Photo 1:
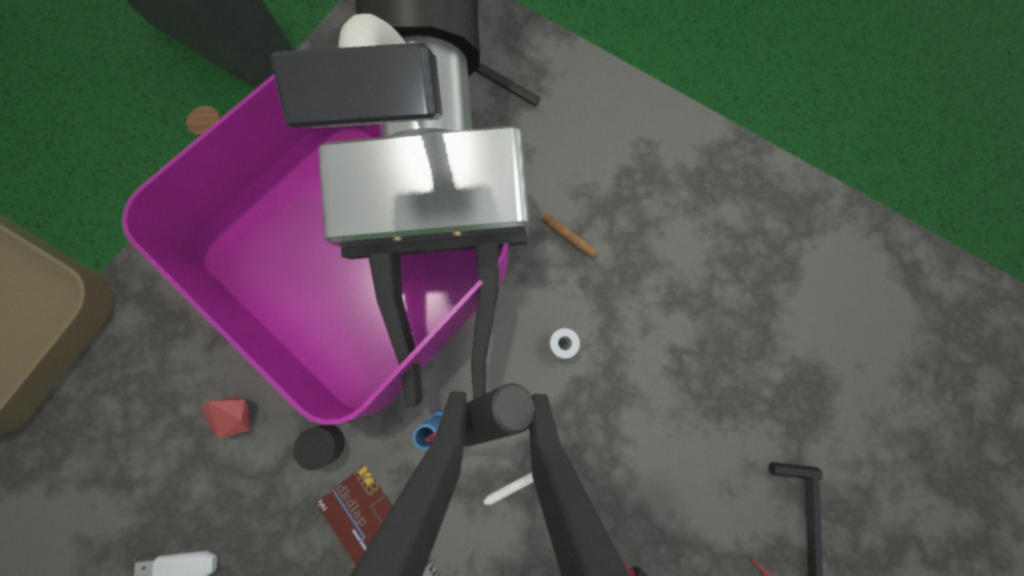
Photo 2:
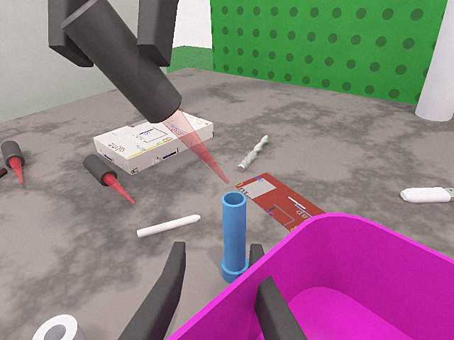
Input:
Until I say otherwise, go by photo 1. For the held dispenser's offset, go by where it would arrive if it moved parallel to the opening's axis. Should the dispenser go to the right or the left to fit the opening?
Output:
It should go to the left.
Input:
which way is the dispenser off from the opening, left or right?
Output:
right
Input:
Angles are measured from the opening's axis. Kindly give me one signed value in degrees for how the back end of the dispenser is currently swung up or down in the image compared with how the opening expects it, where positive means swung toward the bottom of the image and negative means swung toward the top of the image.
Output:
-14°
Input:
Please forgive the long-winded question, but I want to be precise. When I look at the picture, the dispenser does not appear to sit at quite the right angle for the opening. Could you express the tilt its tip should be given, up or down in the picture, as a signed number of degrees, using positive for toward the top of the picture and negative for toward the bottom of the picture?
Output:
+14°
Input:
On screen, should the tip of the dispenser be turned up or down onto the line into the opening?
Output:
up
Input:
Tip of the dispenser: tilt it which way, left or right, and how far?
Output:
27° to the right
